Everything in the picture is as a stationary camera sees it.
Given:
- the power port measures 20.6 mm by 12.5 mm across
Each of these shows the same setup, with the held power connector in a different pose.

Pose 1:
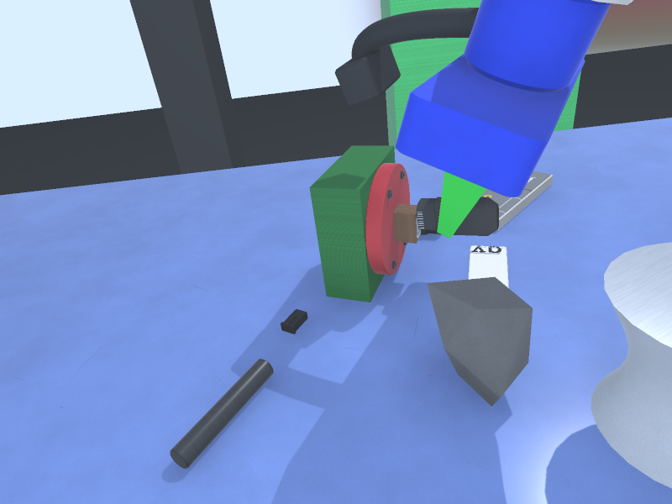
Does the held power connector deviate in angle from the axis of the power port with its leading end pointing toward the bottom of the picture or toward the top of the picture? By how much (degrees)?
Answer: 3 degrees down
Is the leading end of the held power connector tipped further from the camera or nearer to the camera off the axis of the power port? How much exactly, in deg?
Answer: 6 degrees further
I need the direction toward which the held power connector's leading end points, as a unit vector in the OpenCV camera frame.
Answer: [-0.89, -0.05, 0.46]

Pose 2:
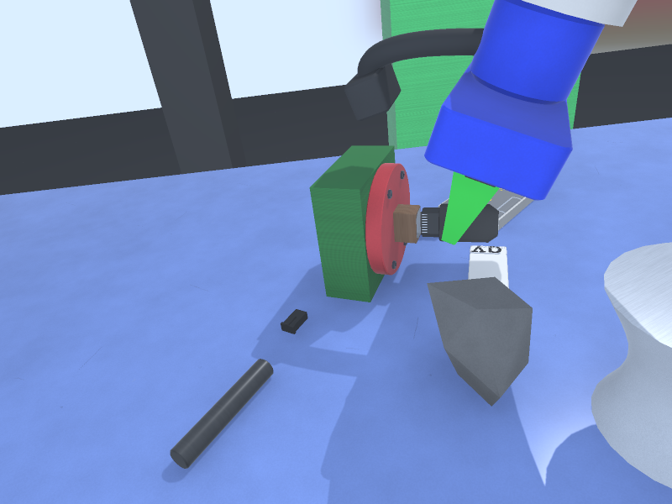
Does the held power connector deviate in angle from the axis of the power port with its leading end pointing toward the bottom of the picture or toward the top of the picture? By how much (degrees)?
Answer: 3 degrees down
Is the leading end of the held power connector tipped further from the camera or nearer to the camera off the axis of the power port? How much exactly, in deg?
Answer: 3 degrees nearer
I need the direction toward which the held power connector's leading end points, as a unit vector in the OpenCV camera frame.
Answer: [-0.94, -0.04, 0.33]

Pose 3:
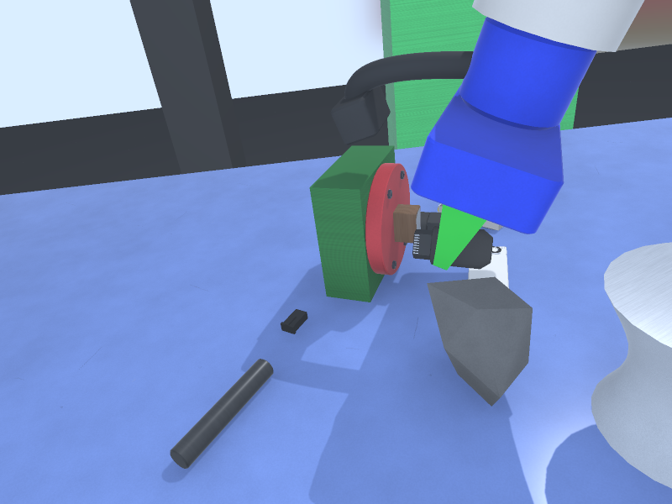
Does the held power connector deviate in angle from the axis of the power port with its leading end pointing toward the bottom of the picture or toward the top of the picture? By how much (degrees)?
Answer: 0 degrees
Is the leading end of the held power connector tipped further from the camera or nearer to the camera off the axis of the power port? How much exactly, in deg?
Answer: 0 degrees
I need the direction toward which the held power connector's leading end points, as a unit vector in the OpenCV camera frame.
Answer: [-0.93, -0.09, 0.37]

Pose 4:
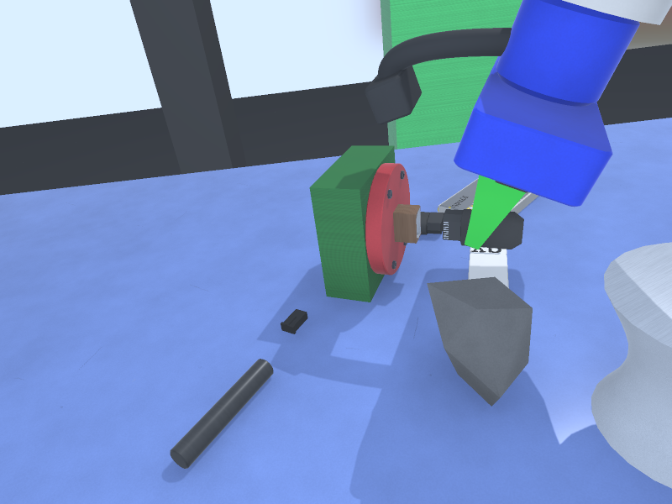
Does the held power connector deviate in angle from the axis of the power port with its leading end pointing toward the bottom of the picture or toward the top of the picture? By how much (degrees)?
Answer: 0 degrees
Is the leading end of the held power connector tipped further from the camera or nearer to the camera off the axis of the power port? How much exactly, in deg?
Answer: 0 degrees
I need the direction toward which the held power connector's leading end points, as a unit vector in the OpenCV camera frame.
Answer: [-0.92, -0.09, 0.37]

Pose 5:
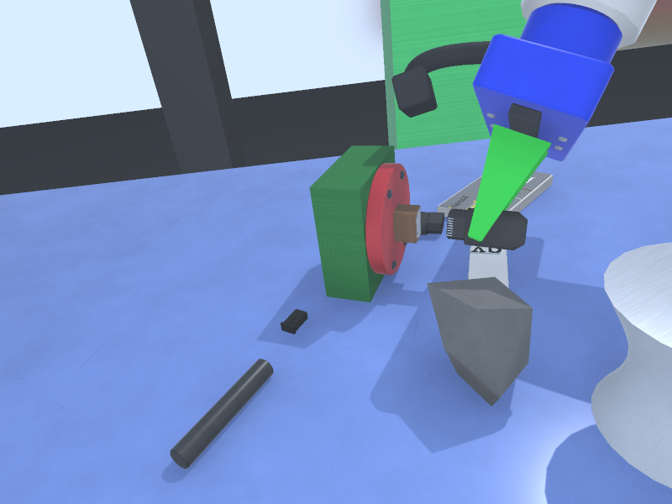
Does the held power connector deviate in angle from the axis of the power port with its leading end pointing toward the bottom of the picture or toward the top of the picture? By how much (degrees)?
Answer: 2 degrees up
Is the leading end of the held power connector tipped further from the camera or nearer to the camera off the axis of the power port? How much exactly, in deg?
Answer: 3 degrees further
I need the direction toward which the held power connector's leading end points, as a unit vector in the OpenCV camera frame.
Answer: [-0.90, -0.13, 0.42]
